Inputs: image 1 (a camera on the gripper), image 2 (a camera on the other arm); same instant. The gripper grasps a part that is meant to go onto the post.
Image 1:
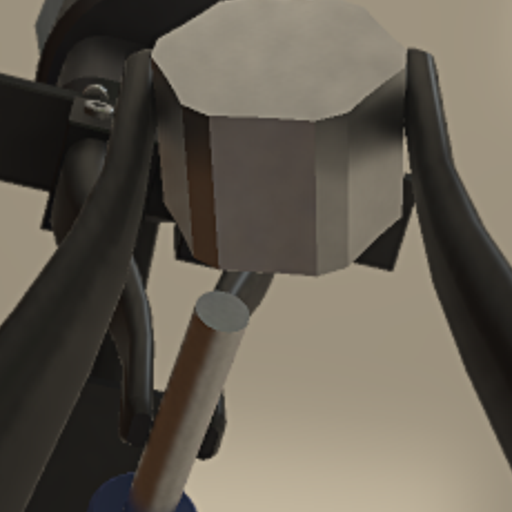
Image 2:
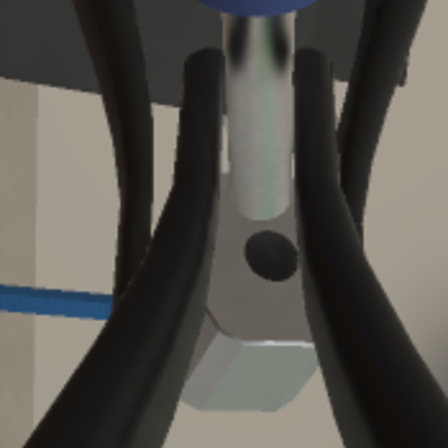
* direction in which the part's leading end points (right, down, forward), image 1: [0.01, 0.87, 0.49]
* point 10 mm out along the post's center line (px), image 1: (249, 239)
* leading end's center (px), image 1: (283, 202)
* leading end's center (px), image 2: (271, 255)
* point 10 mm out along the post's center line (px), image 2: (261, 248)
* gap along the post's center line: 18.5 mm
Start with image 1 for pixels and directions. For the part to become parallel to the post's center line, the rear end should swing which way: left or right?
right
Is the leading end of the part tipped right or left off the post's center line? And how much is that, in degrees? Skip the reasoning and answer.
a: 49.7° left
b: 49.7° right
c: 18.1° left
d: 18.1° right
d
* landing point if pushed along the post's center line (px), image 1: (230, 341)
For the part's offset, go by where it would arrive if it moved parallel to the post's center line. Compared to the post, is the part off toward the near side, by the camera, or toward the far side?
Toward the near side, 3.7 mm.
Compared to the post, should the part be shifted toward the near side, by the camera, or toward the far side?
Toward the far side, 3.7 mm.
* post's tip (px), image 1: (222, 311)
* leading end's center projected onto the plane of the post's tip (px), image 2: (271, 158)
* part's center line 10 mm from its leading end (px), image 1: (280, 113)
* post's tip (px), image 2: (260, 193)
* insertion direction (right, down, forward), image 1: [-0.30, 0.83, 0.47]
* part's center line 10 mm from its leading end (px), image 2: (243, 300)
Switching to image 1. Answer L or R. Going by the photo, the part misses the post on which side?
R
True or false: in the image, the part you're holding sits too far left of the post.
False
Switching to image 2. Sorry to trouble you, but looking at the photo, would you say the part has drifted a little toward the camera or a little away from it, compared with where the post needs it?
away
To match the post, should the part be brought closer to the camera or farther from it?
Closer
